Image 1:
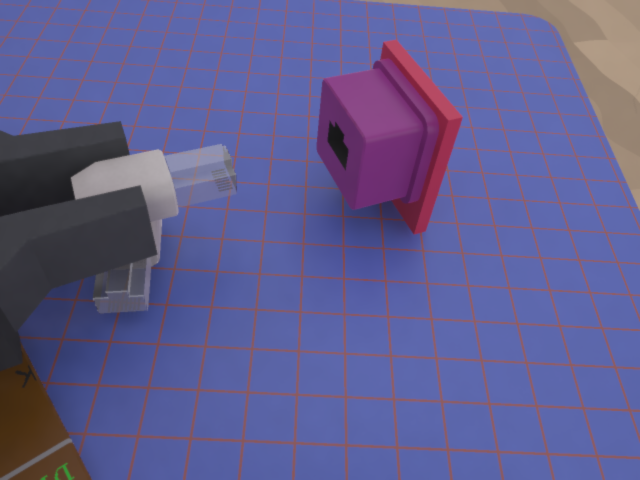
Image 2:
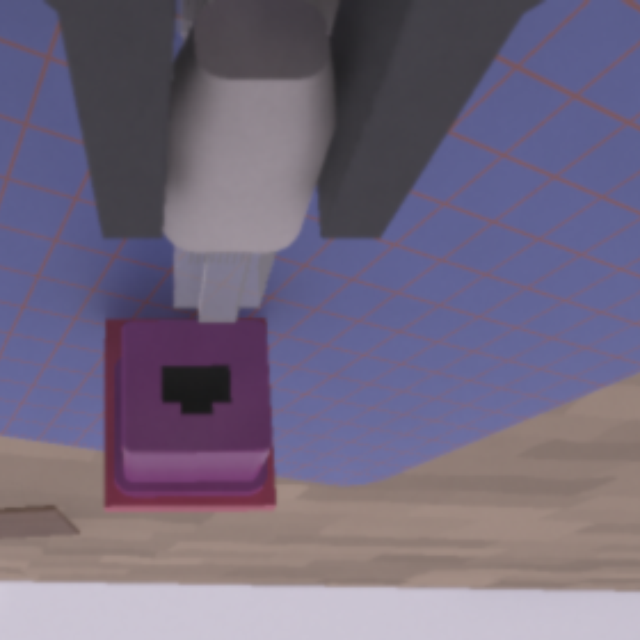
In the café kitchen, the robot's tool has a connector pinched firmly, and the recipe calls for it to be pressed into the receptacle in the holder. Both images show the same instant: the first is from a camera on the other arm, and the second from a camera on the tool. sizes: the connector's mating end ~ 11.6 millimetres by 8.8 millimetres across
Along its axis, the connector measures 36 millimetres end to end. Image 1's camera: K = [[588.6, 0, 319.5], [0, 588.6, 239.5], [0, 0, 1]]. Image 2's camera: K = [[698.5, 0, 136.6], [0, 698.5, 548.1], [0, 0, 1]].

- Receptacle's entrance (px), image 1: (337, 145)
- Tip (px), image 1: (229, 168)
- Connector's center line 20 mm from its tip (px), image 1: (148, 186)
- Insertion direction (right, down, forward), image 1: [0.92, -0.25, 0.30]
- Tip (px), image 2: (215, 286)
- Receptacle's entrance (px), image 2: (196, 384)
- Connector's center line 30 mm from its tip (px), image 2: (250, 100)
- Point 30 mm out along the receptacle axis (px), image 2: (214, 283)
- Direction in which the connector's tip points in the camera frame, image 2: [0.00, 0.23, 0.97]
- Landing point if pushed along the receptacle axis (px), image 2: (197, 384)
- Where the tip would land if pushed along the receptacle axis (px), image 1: (337, 144)

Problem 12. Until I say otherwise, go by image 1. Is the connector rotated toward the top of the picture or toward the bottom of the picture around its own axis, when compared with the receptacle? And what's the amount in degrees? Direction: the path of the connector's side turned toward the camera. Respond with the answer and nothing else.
0°

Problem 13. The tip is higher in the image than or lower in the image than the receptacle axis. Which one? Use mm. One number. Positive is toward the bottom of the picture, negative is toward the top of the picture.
-0.2
